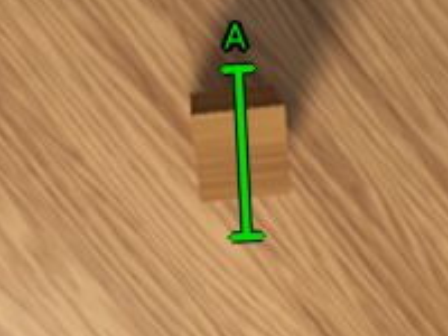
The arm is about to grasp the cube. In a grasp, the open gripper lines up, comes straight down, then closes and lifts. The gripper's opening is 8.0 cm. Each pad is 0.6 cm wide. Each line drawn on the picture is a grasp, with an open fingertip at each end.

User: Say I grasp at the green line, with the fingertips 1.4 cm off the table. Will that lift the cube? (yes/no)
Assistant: yes
